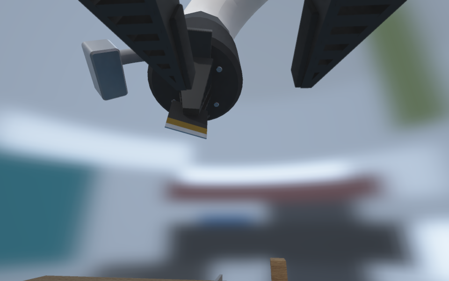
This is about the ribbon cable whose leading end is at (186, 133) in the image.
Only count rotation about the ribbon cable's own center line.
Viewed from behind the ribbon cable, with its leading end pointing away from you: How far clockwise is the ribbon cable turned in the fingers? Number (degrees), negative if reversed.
-17

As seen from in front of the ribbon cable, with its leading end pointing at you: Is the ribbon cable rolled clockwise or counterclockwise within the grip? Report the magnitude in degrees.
Clockwise, 17°

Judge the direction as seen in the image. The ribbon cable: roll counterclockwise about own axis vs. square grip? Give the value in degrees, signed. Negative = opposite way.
-17
